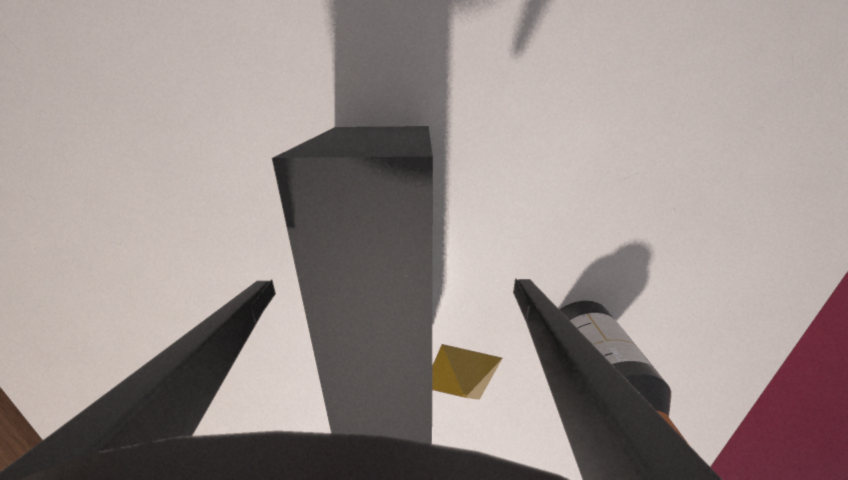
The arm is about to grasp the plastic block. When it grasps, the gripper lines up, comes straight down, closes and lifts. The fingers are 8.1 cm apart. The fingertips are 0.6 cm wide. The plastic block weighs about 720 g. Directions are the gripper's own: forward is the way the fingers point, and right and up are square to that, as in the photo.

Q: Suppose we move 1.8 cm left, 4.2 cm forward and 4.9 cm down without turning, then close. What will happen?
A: It's held firmly, and lifts cleanly.

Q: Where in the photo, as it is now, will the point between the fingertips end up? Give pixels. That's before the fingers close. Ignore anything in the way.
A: [371, 318]

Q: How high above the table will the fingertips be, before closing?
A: 6.7 cm
